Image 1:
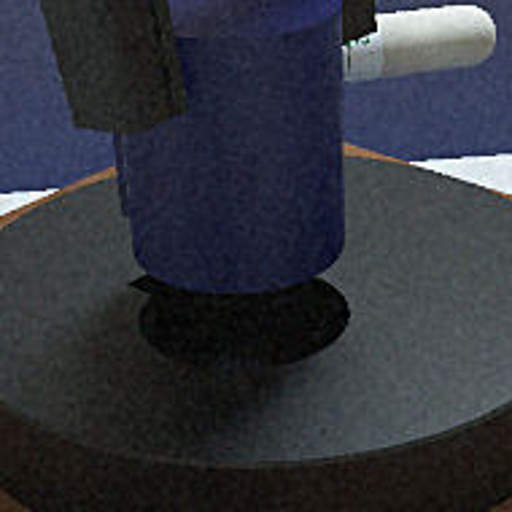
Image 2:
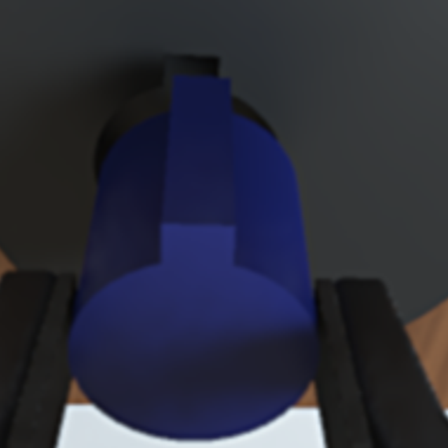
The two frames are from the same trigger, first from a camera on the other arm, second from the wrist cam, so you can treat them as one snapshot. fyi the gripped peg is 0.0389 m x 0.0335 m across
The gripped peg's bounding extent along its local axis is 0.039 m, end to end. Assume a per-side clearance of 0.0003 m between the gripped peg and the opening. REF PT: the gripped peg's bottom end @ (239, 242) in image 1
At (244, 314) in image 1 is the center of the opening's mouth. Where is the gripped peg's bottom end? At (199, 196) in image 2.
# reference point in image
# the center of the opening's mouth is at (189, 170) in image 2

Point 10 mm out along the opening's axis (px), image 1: (241, 259)
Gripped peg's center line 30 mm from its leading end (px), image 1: (229, 61)
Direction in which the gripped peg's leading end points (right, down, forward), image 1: [-0.01, 0.85, 0.53]
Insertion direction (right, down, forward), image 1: [-0.01, 0.85, 0.53]
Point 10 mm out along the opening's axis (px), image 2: (187, 201)
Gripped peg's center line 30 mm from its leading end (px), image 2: (196, 314)
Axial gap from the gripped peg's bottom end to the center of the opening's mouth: 12 mm
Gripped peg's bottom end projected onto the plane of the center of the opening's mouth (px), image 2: (200, 160)
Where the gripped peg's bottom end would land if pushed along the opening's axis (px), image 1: (243, 305)

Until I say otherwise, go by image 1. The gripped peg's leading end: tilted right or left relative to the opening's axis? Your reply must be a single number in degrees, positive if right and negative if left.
0

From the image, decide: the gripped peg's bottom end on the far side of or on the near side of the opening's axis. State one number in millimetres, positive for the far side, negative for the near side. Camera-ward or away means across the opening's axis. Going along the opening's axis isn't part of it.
+3

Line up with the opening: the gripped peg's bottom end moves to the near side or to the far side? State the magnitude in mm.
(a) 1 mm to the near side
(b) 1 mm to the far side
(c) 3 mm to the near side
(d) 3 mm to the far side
c
